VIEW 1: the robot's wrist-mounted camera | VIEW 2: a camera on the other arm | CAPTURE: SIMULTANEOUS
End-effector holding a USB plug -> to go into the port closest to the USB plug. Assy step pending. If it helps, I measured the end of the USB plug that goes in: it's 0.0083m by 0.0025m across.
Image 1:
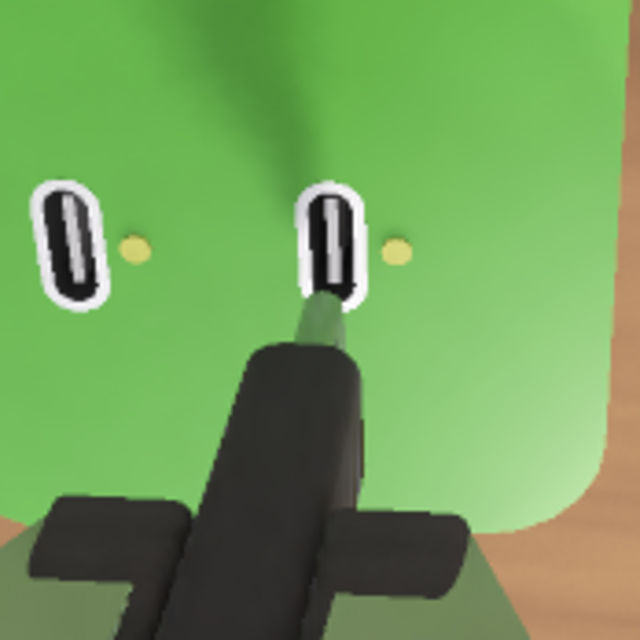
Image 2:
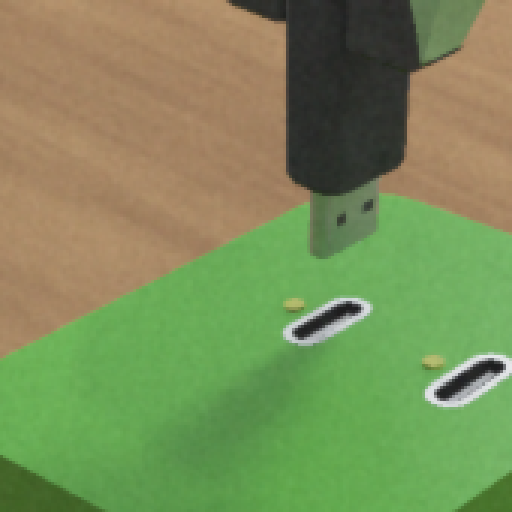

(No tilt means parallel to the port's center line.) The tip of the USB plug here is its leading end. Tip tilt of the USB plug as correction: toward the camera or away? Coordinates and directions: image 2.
As correction, the tip should be tilted 2.3° toward the camera.
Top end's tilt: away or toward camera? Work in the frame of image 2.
toward
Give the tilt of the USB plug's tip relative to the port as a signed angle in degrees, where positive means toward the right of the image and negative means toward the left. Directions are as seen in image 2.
-2.8°
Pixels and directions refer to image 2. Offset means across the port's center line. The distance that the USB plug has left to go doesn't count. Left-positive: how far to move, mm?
2 mm
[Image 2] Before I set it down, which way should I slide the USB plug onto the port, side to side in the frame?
Left
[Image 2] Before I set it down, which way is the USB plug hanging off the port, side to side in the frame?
Right
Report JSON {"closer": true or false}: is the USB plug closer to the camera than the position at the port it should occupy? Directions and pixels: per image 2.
{"closer": false}
